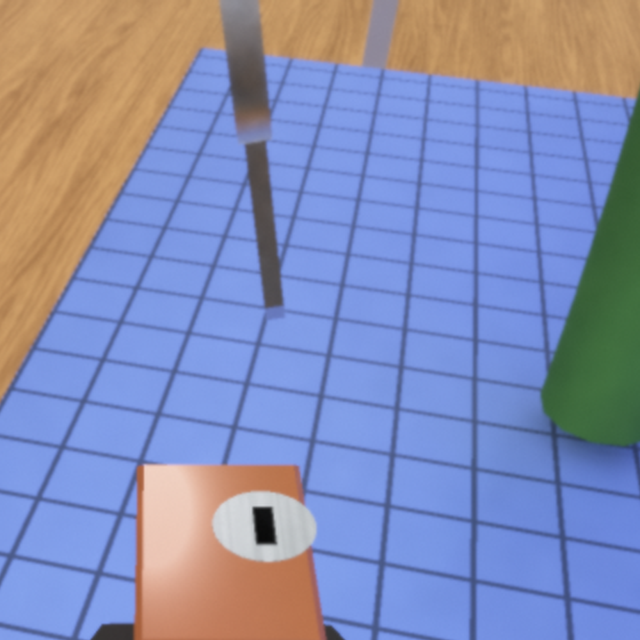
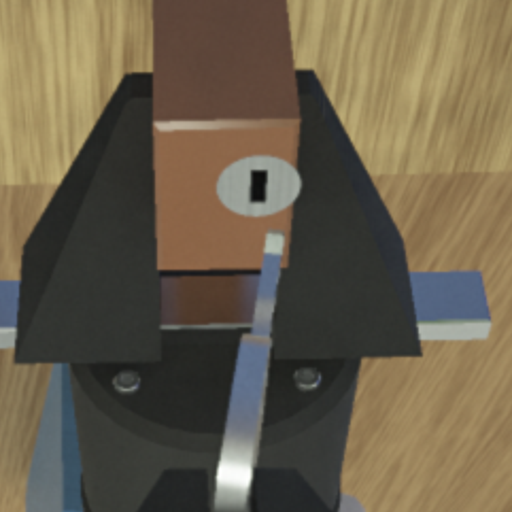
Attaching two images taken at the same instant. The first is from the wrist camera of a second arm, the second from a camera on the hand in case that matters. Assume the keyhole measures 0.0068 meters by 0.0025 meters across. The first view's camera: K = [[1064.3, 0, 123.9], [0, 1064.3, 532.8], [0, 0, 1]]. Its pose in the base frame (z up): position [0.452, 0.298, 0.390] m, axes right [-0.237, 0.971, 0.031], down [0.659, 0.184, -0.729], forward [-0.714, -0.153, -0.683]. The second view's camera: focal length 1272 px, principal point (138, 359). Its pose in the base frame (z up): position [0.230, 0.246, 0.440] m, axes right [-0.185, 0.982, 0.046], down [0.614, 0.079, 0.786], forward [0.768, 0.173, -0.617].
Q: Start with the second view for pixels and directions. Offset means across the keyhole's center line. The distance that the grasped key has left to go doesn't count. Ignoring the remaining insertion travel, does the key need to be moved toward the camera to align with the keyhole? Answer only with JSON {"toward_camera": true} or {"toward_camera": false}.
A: {"toward_camera": false}

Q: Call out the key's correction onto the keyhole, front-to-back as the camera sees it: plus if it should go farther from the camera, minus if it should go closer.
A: +12 mm

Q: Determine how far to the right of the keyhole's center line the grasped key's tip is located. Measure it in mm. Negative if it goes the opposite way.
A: 2
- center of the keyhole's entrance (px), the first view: (264, 525)
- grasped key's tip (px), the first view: (275, 314)
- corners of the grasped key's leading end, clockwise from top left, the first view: (265, 311), (283, 308), (285, 317), (266, 320)
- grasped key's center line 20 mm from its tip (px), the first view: (255, 147)
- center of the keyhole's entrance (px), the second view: (258, 186)
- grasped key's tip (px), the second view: (276, 234)
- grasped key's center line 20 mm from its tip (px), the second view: (257, 353)
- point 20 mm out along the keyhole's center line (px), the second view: (266, 287)
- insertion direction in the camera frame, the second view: [0.00, -0.79, 0.62]
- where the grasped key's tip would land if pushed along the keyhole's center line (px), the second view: (266, 123)
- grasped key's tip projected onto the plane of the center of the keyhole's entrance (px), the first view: (261, 460)
